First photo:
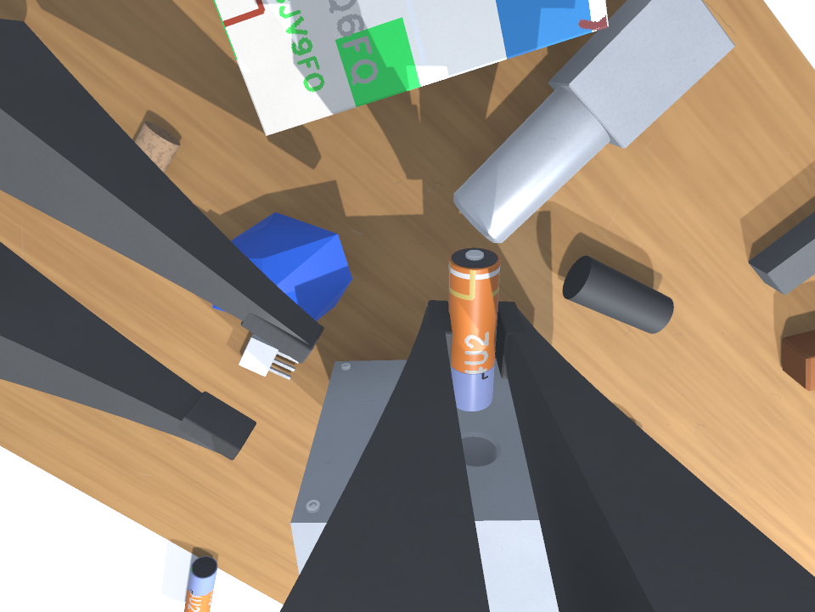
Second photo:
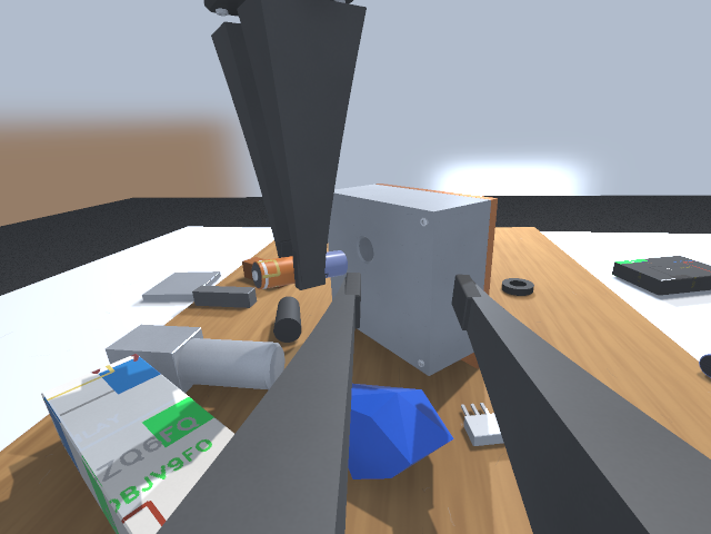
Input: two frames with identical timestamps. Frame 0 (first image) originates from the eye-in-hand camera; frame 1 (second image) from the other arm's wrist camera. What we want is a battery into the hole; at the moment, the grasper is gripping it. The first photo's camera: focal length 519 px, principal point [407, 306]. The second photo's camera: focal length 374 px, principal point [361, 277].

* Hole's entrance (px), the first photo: [474, 448]
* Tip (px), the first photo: [470, 397]
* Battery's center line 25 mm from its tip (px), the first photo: [472, 333]
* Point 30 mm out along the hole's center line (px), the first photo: [477, 371]
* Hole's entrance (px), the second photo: [364, 249]
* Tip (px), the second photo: [341, 262]
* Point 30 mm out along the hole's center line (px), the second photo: [321, 260]
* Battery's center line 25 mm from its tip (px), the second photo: [301, 268]
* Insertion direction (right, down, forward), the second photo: [0.81, -0.24, 0.53]
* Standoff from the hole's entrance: 17.8 mm
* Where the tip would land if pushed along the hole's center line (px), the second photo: [366, 256]
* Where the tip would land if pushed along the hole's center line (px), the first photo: [469, 441]
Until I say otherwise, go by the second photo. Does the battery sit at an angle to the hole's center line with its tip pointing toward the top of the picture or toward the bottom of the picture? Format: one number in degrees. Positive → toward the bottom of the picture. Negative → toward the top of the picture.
5
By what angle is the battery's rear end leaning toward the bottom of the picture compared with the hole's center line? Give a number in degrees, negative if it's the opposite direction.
-5
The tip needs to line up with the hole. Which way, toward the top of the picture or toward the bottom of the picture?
Up
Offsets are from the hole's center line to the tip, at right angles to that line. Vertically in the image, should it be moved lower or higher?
Higher
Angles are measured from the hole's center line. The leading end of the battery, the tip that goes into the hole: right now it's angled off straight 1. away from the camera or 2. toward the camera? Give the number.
1
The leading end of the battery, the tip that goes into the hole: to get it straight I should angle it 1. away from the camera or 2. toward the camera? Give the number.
2
